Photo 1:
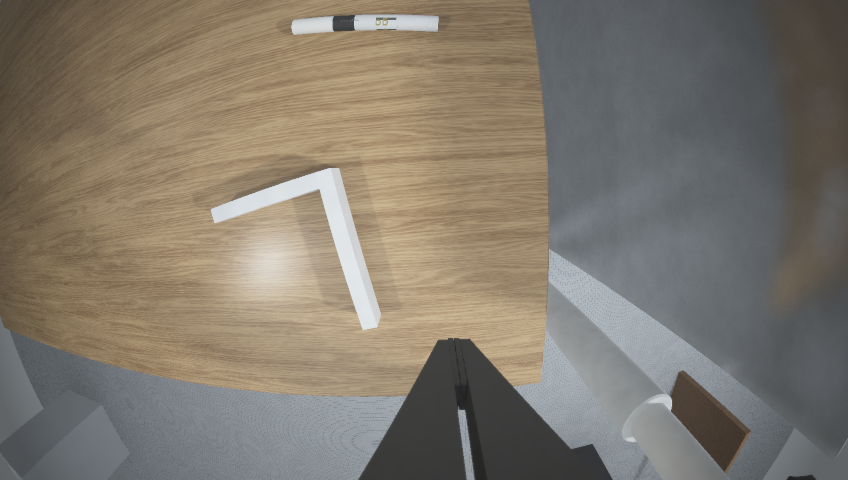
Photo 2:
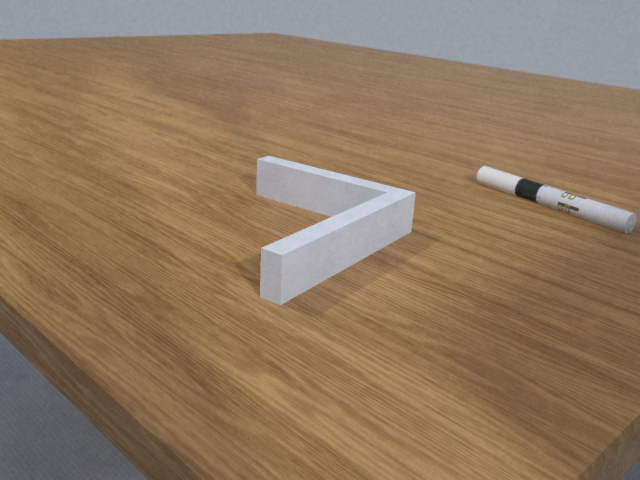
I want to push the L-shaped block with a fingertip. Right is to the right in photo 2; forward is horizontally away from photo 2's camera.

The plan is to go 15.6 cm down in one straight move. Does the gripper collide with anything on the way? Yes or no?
No
